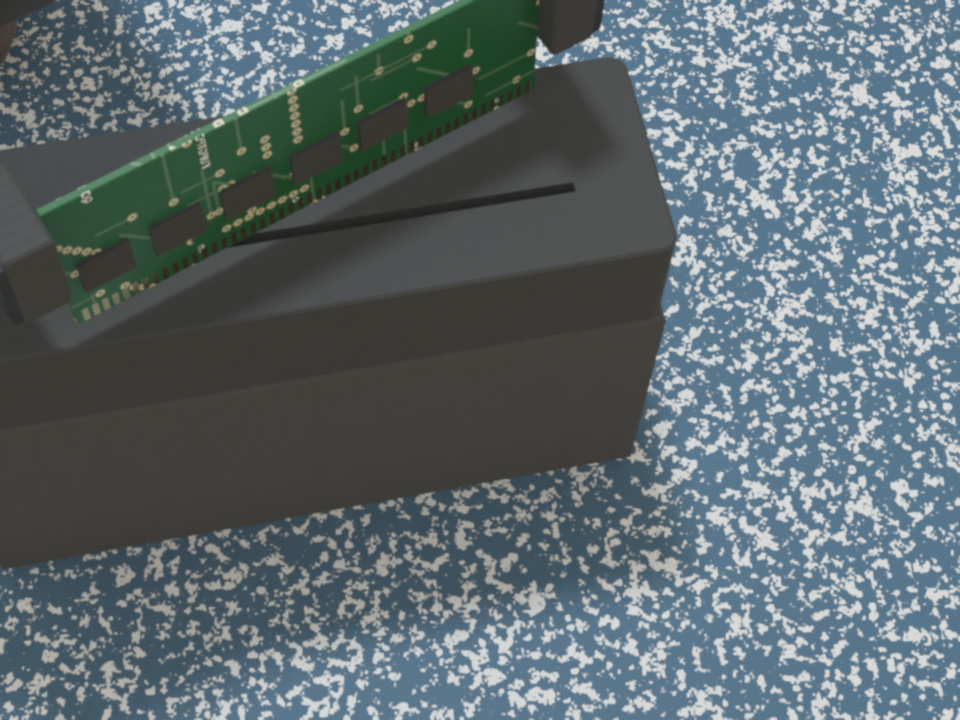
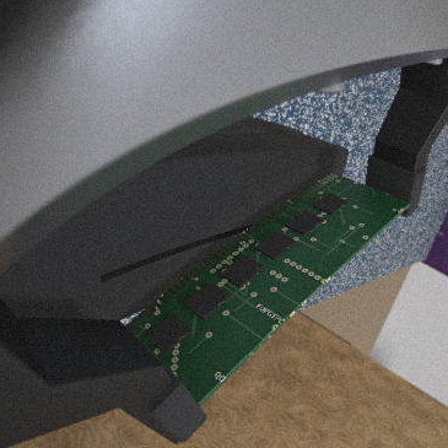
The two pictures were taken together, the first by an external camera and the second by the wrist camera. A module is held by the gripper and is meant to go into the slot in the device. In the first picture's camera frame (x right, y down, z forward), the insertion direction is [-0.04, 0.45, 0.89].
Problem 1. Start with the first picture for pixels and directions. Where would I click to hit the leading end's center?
(312, 200)

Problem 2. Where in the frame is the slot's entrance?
(321, 227)

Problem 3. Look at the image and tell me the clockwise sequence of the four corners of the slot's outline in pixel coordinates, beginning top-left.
(69, 263), (563, 183), (565, 193), (70, 273)

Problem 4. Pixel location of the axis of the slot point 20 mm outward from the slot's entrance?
(316, 170)

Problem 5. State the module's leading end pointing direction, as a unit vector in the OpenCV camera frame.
[-0.01, 0.48, 0.88]

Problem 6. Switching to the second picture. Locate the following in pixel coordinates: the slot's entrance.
(231, 232)

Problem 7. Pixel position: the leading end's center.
(242, 233)

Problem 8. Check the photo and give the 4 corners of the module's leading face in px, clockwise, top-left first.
(129, 321), (328, 174), (328, 178), (131, 325)

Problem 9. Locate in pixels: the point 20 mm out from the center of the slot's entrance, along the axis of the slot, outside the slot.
(273, 256)

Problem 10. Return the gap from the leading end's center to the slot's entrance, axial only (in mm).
6.2

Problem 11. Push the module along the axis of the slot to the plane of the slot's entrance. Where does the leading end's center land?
(230, 227)

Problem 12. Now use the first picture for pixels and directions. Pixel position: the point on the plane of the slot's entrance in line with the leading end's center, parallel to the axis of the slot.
(313, 217)

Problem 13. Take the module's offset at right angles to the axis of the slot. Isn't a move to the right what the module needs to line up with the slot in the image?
Yes

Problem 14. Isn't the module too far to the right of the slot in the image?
No

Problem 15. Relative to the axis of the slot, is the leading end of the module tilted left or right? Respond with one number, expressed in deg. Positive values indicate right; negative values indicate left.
1.4

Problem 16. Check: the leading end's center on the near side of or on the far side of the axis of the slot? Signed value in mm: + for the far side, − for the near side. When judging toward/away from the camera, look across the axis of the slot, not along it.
2.3

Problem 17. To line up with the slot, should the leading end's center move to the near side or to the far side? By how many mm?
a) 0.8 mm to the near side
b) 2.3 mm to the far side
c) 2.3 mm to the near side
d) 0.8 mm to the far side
c

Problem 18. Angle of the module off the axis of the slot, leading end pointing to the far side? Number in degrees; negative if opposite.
-2.0

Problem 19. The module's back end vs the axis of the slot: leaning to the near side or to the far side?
far side

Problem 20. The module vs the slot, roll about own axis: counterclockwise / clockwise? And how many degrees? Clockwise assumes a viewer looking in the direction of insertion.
20.7° counterclockwise

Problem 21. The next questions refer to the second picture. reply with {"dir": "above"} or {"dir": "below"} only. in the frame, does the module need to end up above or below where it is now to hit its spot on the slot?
{"dir": "below"}

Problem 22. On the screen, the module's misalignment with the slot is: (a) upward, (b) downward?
(a) upward

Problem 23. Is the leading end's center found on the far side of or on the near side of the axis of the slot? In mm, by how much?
2.2 mm to the near side

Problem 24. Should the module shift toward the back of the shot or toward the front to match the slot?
Toward the back
